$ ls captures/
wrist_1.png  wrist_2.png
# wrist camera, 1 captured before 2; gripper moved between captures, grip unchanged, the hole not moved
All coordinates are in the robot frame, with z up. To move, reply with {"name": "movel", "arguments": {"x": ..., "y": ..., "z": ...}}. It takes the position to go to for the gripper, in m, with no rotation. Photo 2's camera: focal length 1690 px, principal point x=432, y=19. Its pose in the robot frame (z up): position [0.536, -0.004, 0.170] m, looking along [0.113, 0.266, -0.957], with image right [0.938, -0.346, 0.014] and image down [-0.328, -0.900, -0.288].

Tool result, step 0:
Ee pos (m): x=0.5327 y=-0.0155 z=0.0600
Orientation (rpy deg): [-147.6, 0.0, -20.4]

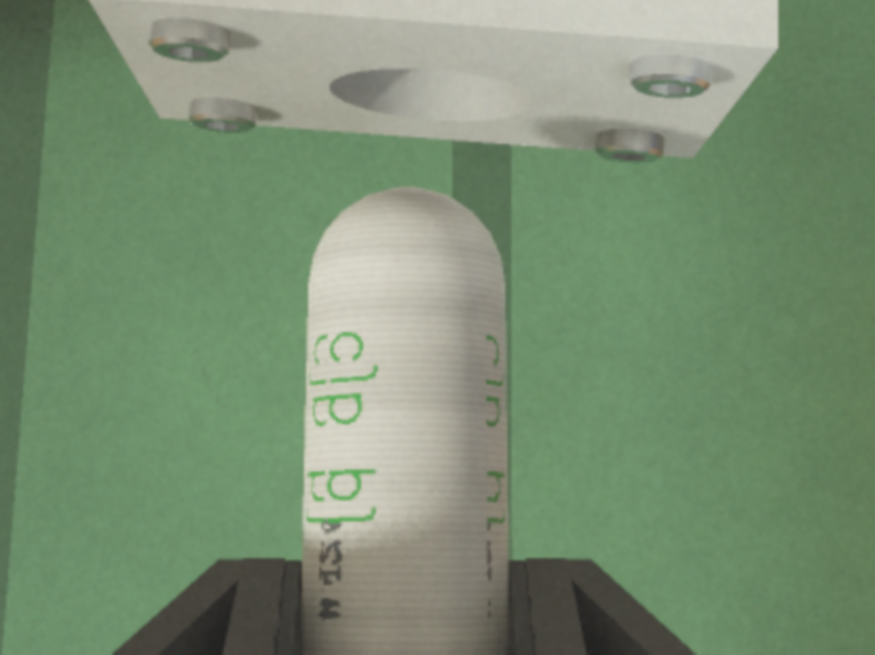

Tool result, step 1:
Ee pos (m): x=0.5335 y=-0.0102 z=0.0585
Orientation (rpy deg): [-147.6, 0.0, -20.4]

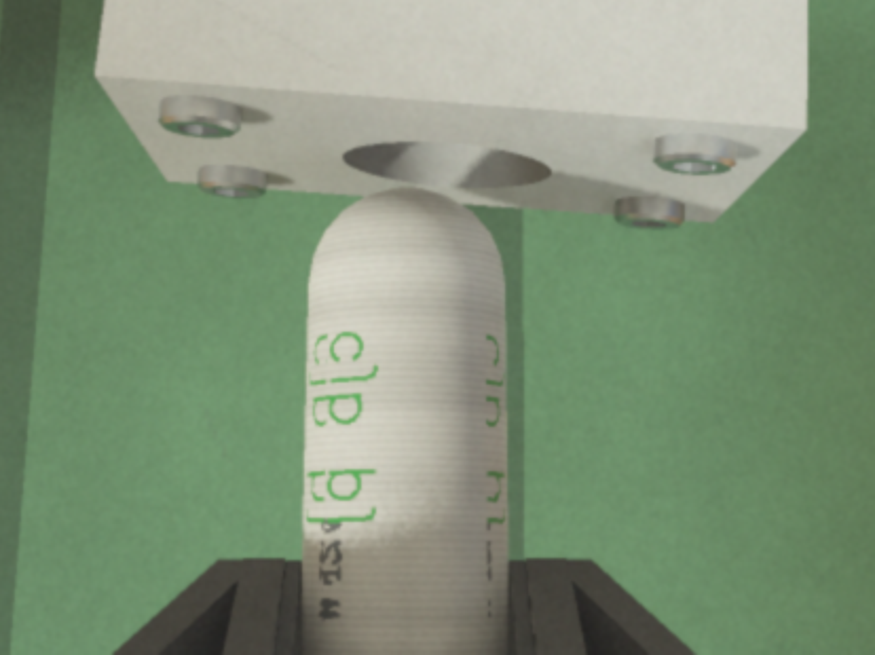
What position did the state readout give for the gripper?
x=0.5335 y=-0.0102 z=0.0585
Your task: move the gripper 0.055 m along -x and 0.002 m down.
{"name": "movel", "arguments": {"x": 0.4785, "y": -0.0102, "z": 0.0565}}
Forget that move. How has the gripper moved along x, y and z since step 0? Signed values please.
x=0.0008 y=0.0053 z=-0.0015
